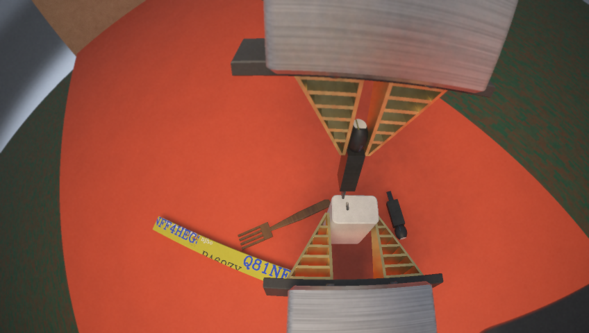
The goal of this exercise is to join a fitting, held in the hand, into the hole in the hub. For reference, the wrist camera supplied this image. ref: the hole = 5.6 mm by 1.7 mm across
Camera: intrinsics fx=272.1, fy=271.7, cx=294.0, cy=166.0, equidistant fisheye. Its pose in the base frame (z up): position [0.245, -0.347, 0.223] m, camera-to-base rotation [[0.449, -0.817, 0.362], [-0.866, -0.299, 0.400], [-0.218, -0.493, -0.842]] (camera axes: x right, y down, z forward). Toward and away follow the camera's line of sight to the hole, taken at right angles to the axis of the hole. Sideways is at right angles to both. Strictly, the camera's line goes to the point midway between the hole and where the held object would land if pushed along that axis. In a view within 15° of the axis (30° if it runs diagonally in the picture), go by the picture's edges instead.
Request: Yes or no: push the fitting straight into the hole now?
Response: No. Swing the fitting's back end 5° right and 11° towards the camera, pivoting on its tip. Turn it 2° clockwise, as seen from its back end. Shift the fitting 5.2 mm right and 3.4 mm towards the camera. Then guide it straight in.

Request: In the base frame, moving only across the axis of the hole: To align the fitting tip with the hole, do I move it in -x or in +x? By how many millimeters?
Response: 3.3 mm -x

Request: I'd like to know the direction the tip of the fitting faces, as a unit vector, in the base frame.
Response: [-0.29, 0.11, -0.95]

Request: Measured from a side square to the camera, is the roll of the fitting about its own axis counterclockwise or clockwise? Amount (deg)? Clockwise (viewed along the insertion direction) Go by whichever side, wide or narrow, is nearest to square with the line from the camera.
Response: Unclear from this view: probably between 9° counterclockwise and 38° counterclockwise. I'd look again from closer, or from another side.

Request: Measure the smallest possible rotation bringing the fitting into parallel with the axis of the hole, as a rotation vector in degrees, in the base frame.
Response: [5, -10, -3]

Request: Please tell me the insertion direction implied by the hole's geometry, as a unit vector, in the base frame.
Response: [-0.11, 0.20, -0.97]

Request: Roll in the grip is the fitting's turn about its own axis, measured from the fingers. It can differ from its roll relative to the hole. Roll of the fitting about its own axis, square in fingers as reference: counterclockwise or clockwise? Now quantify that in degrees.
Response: Can't tell exactly from this view: somewhere between 2° clockwise and 28° counterclockwise. I'd look again from closer, or from another side.
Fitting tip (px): (342, 195)
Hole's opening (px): (347, 206)
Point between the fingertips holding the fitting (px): (353, 150)
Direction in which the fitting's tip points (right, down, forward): [-0.02, 0.67, 0.74]
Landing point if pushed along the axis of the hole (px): (341, 198)
